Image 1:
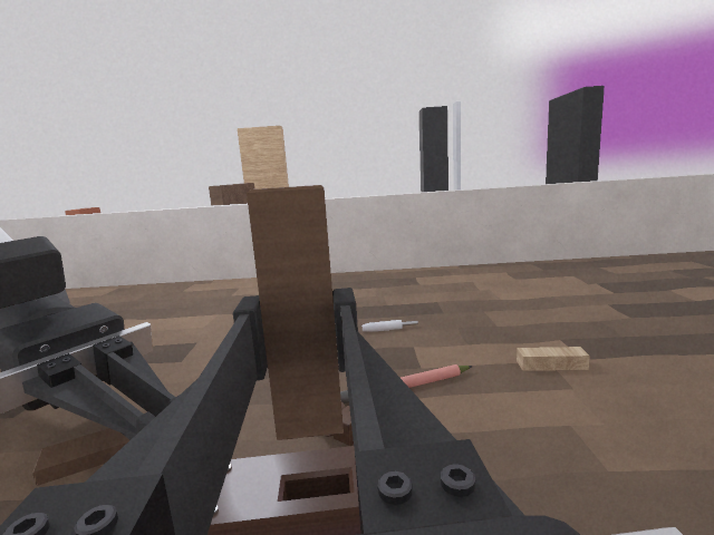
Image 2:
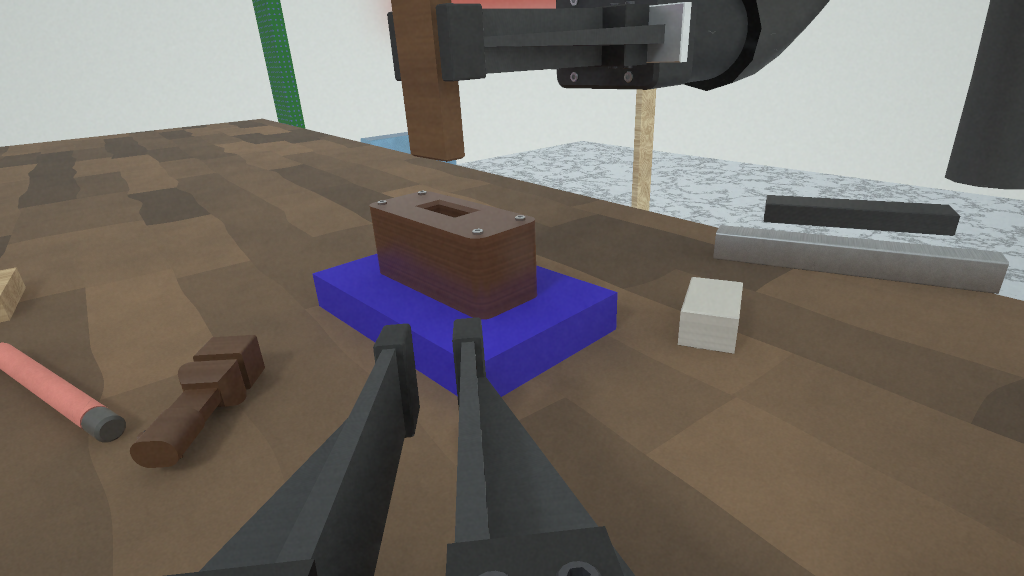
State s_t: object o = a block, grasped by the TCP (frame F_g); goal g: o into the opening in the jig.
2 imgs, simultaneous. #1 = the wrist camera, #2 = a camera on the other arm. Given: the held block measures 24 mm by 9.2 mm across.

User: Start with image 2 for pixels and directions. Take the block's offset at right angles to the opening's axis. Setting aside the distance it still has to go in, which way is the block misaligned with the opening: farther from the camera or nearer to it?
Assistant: Nearer

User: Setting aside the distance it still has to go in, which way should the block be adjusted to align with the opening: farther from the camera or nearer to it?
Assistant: Farther

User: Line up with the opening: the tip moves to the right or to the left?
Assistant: Right

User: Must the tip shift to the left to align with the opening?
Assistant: No

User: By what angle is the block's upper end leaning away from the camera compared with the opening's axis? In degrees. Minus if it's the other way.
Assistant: 0
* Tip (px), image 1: (310, 430)
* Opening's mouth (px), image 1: (316, 483)
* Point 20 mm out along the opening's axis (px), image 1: (311, 437)
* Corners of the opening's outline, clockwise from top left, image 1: (284, 477), (348, 470), (349, 489), (281, 497)
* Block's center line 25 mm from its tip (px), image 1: (304, 369)
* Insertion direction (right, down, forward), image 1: [0.06, 0.97, 0.23]
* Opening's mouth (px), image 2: (446, 208)
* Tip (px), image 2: (437, 157)
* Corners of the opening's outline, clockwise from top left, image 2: (419, 205), (438, 200), (474, 210), (455, 216)
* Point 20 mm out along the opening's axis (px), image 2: (441, 159)
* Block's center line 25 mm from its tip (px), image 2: (430, 91)
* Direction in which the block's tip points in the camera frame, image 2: [0.05, 0.91, 0.41]
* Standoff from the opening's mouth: 21.3 mm
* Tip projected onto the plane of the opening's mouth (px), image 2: (442, 209)
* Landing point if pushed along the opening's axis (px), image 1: (316, 479)
